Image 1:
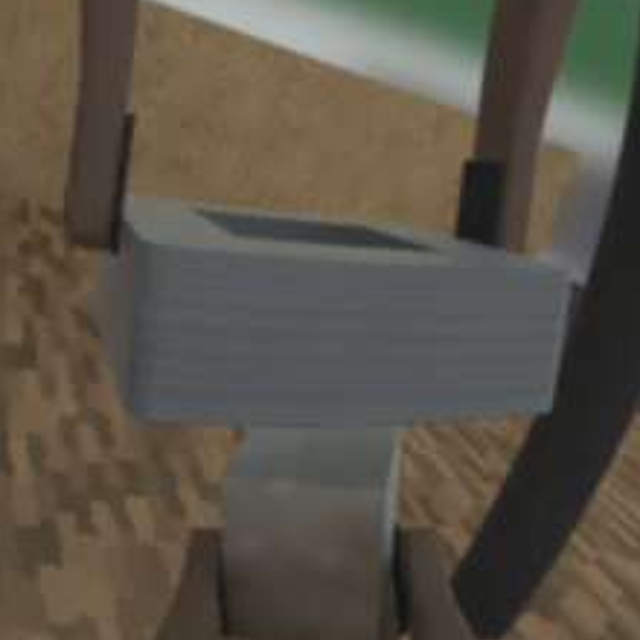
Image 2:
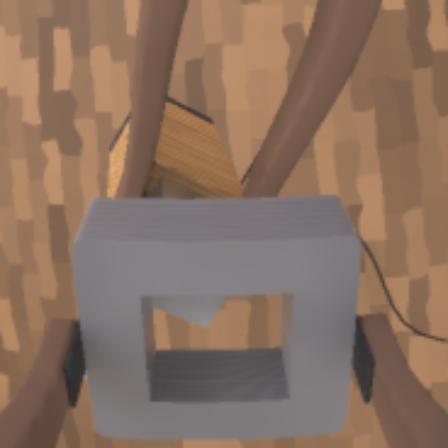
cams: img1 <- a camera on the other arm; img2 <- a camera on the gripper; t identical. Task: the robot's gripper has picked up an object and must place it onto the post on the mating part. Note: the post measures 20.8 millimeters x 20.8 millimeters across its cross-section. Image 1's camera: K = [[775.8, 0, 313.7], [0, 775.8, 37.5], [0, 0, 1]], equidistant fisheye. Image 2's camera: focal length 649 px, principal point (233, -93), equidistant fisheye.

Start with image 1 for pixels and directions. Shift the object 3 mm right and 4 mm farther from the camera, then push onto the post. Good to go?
Not yet. Tilt the object's rear end 6° left and 4° closer to the camera, pivoting on its leading end. Turn it 30° clockwise, as seen from its rear end. Then make that move, and guide it straight on.

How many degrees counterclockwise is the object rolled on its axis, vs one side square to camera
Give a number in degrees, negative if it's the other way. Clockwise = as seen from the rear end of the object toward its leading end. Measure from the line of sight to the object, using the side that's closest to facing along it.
20
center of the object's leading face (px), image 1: (292, 360)
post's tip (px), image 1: (317, 448)
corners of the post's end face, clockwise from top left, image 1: (261, 413), (400, 424), (386, 489), (220, 472)
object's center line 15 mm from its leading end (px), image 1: (307, 246)
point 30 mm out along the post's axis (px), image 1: (321, 237)
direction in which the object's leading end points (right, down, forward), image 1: [-0.12, 0.98, -0.15]
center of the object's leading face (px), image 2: (217, 301)
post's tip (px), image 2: (188, 278)
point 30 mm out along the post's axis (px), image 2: (204, 358)
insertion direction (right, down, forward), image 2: [-0.16, 0.04, 0.99]
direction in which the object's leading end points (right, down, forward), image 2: [-0.03, 0.01, 1.00]
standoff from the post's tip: 14 mm
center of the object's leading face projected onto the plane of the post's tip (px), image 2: (208, 267)
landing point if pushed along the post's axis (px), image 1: (291, 460)

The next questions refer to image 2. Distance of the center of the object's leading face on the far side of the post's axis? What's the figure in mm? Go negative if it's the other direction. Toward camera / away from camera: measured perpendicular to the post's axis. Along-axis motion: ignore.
-2

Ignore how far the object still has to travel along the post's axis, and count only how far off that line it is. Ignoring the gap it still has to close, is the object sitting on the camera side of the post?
Yes

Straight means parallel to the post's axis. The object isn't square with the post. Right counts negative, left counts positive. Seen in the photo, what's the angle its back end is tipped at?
8°

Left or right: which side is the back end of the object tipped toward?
Left
